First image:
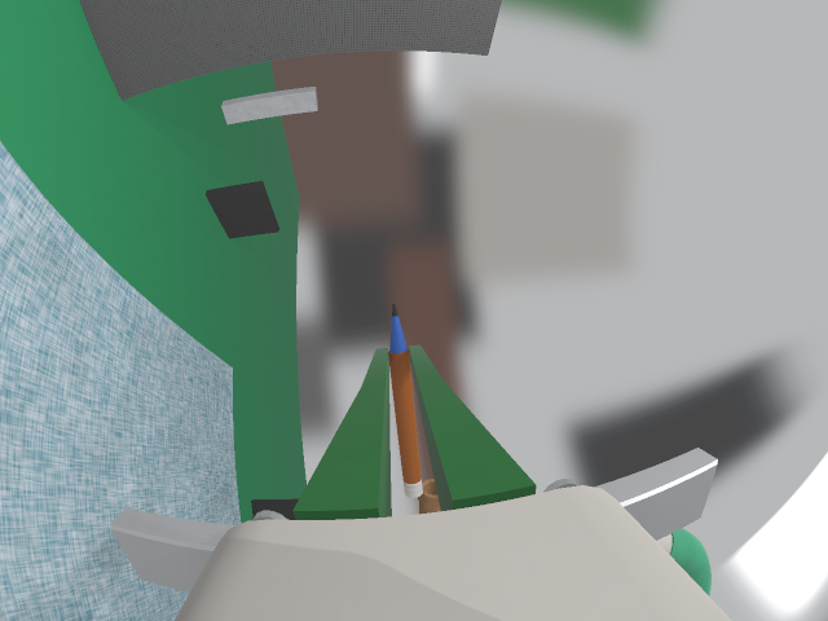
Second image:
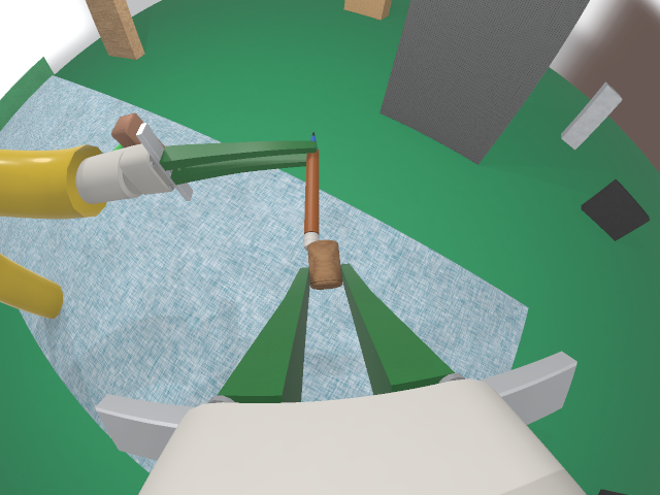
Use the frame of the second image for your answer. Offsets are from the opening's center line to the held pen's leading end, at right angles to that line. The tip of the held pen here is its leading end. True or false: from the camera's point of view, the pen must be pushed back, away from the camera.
False

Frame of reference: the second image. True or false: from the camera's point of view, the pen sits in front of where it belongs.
False

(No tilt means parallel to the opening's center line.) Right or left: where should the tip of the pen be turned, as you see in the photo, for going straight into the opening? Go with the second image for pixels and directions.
right

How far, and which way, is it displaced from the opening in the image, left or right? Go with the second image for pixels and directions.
6.9 mm left

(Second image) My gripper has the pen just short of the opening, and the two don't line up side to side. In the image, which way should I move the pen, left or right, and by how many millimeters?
Right, 6.9 mm

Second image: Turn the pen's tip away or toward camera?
away
